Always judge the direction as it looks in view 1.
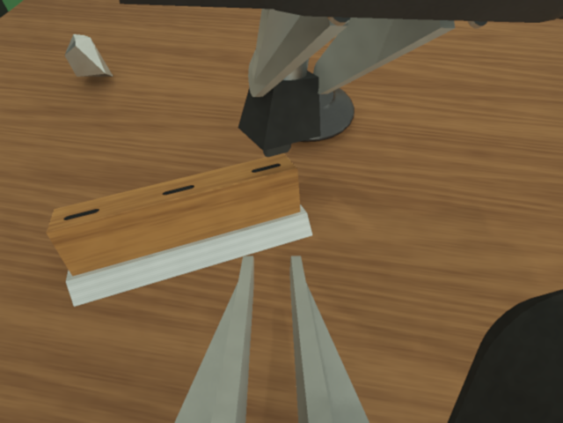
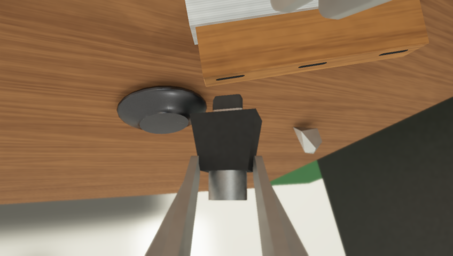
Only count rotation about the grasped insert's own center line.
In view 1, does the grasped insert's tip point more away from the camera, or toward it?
Away
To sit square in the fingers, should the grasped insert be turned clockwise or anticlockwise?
Clockwise
